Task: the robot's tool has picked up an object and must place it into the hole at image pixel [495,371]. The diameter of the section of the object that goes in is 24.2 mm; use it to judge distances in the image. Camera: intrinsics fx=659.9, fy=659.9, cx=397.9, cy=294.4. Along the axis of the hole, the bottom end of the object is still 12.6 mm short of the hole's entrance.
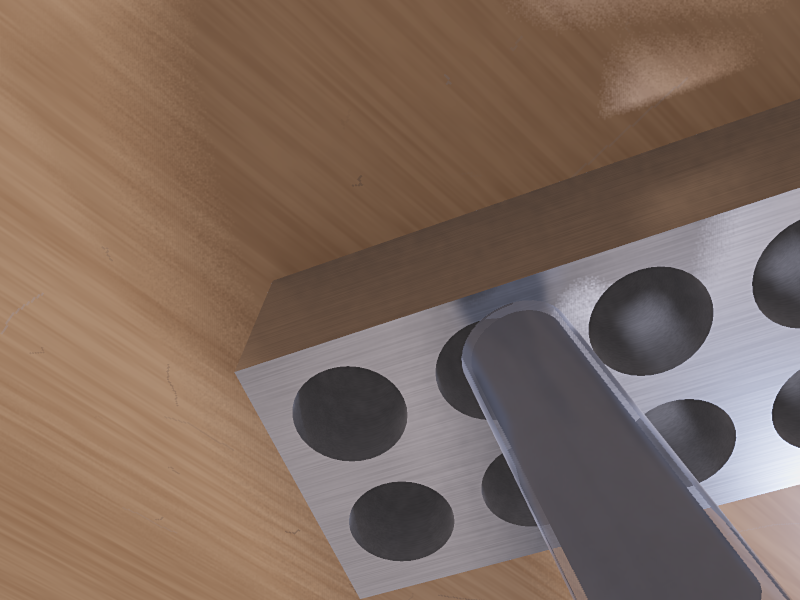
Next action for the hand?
Swing the object's back end 10° left and 8° towards the camera, pivoting on its tip. Move the object 5.8 mm left and 12.4 mm away from the camera. Then guide it straight in.
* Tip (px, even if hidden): (515, 347)
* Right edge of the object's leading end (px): (564, 329)
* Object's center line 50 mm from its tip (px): (637, 541)
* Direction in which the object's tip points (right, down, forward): [-0.20, -0.49, 0.85]
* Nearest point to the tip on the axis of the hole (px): (502, 401)
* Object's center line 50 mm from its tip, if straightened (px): (573, 525)
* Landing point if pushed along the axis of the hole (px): (506, 319)
